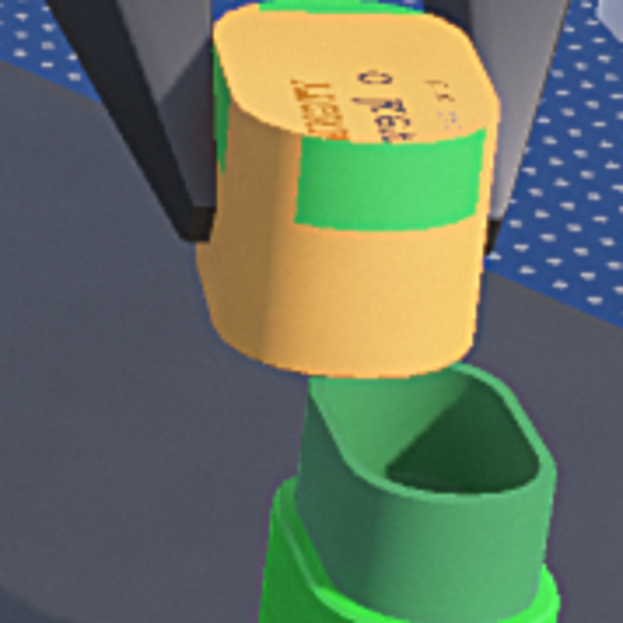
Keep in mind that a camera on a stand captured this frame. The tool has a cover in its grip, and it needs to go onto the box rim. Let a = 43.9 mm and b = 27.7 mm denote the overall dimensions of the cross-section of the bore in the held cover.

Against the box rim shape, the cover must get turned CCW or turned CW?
CCW
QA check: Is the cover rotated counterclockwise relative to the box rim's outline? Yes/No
No
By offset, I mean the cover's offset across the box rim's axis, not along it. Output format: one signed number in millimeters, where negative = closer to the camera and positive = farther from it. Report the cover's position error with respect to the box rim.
-11.8
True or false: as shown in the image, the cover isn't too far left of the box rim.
False
